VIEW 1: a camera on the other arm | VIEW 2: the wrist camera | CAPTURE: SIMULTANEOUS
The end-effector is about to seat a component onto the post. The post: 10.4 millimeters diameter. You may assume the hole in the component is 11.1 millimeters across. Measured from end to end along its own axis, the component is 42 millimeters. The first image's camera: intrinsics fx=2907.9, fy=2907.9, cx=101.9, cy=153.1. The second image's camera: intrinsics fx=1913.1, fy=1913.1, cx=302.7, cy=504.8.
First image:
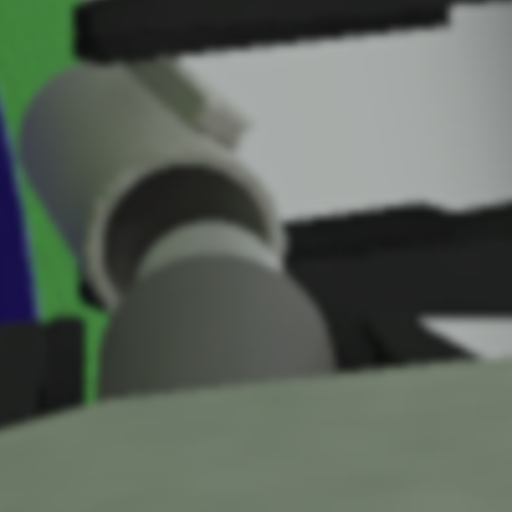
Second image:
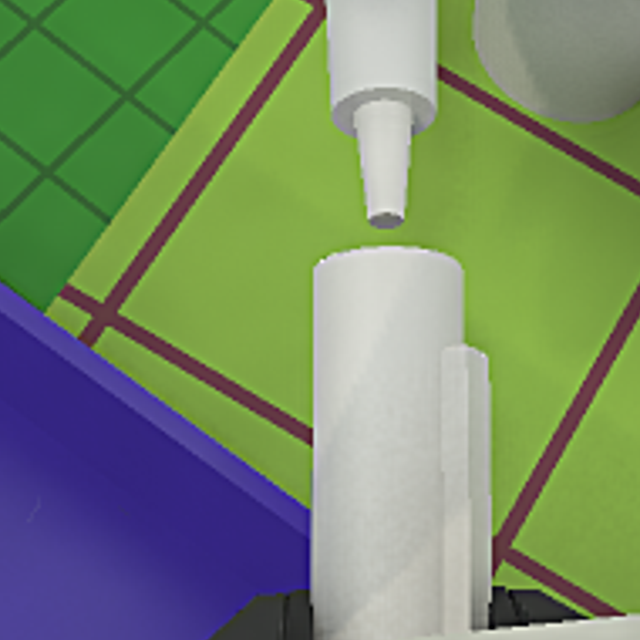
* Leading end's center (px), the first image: [185, 246]
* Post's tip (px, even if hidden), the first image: [207, 260]
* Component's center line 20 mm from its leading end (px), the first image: [140, 191]
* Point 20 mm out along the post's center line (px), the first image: [203, 198]
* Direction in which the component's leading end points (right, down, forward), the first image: [0.13, 0.17, -0.98]
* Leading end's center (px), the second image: [387, 268]
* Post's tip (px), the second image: [386, 221]
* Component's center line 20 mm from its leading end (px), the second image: [388, 492]
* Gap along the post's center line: 0.0039 m
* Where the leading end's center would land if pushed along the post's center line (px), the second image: [386, 228]
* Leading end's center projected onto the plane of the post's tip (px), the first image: [186, 259]
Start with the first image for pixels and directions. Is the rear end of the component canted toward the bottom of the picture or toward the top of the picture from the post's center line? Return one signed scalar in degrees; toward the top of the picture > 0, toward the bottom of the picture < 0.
-1
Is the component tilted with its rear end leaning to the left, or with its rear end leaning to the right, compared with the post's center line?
Left
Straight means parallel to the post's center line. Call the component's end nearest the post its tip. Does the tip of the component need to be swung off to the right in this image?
No.
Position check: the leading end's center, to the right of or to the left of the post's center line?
Left
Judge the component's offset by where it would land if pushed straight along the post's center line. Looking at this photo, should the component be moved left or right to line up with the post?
It should be moved right.
